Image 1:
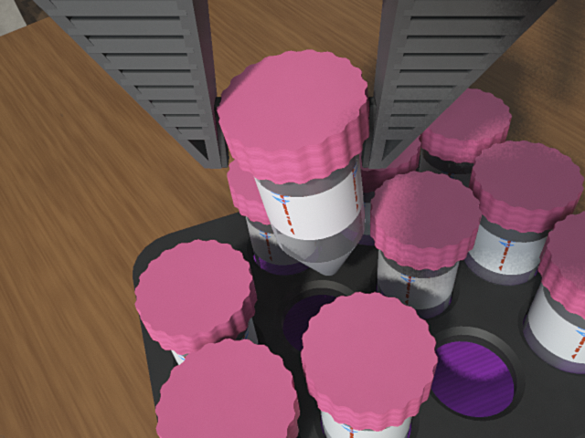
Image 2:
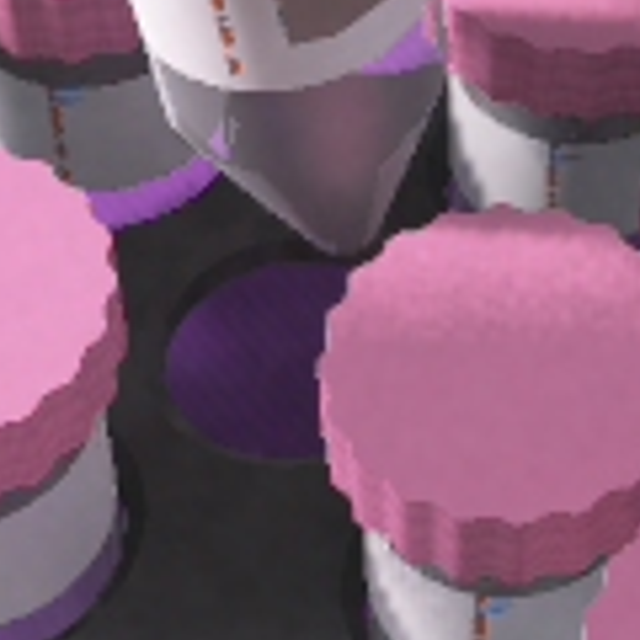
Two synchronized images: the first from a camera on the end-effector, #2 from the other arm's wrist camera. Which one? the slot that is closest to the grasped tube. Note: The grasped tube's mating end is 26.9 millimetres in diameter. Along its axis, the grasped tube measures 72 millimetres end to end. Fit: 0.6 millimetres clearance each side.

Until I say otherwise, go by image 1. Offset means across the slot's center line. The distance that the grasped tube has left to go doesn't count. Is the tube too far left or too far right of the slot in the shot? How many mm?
Right, 4 mm
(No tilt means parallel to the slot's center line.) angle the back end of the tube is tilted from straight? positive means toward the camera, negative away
+6°
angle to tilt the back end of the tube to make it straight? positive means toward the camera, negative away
-6°
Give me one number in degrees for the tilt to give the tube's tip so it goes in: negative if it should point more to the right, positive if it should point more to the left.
+5°
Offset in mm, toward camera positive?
-5 mm
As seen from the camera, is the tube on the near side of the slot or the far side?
far
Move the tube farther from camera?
No
